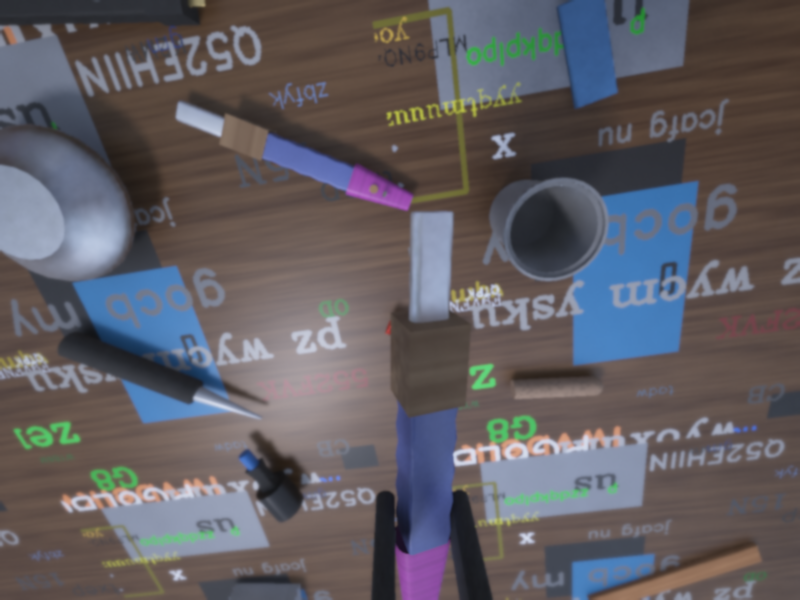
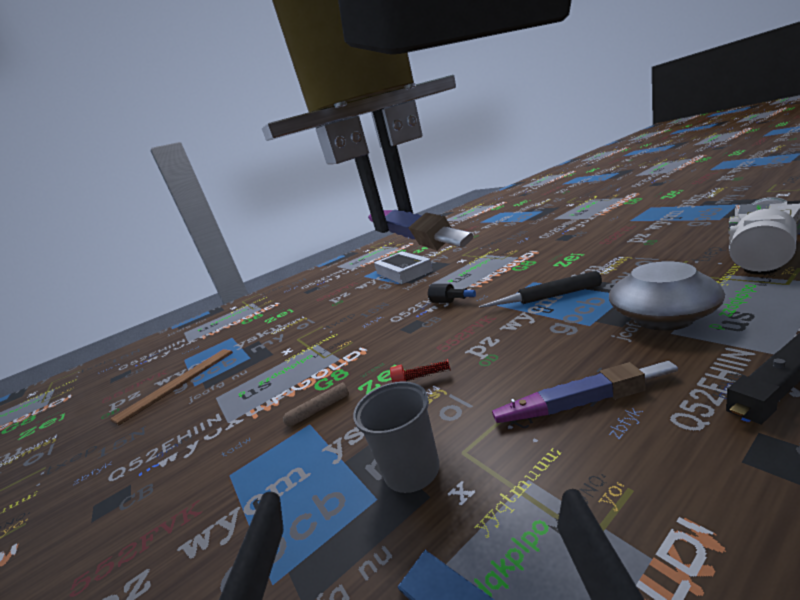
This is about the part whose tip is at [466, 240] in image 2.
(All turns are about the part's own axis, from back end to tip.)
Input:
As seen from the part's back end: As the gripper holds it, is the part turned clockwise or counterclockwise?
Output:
clockwise
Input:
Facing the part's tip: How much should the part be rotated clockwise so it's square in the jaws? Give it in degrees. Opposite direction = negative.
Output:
19
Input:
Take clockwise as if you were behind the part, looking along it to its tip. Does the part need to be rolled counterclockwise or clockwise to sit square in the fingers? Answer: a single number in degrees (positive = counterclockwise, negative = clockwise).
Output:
19
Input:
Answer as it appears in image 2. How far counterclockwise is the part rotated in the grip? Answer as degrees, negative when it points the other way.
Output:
19
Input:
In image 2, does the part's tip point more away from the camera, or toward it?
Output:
toward
